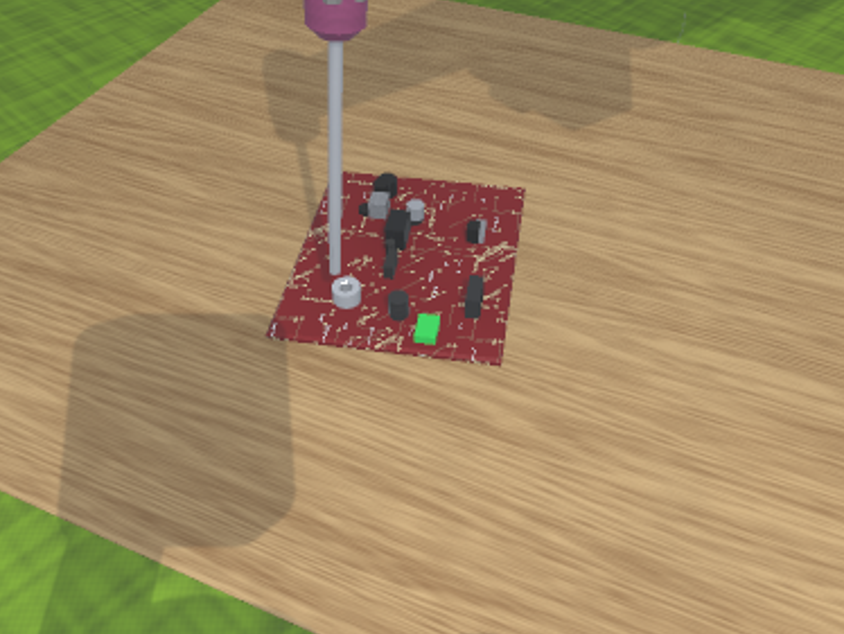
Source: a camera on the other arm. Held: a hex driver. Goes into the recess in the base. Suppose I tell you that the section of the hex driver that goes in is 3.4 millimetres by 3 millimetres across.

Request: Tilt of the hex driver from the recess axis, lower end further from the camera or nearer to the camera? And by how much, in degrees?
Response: Nearer, 5°
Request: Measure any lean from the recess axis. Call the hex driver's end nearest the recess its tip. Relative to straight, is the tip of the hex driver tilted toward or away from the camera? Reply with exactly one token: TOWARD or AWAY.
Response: TOWARD
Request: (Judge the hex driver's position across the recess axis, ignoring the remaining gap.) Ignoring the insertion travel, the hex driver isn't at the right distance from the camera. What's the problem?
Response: It's too close to the camera.
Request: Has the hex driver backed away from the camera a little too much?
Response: No
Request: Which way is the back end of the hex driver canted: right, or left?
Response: It's canted right.
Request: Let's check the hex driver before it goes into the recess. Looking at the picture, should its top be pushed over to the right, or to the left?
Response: Left
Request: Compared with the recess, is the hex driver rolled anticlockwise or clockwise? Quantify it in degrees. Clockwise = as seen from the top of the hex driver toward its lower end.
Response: Can't tell exactly from this view: somewhere between 27° clockwise and 40° anticlockwise. A closer look or another angle would help.
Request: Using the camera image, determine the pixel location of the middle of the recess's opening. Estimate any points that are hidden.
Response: [346, 286]
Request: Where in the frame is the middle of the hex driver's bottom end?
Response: [334, 272]
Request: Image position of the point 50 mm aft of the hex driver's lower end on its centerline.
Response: [335, 112]
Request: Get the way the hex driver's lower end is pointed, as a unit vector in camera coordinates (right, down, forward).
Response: [-0.07, 0.78, 0.62]
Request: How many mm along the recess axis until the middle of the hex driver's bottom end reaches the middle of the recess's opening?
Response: 11.2 mm
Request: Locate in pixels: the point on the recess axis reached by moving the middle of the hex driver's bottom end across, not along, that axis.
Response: [342, 259]
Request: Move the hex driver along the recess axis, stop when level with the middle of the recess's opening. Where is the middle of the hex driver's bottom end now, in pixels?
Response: [338, 299]
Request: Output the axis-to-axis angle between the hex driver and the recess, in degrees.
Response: 8°
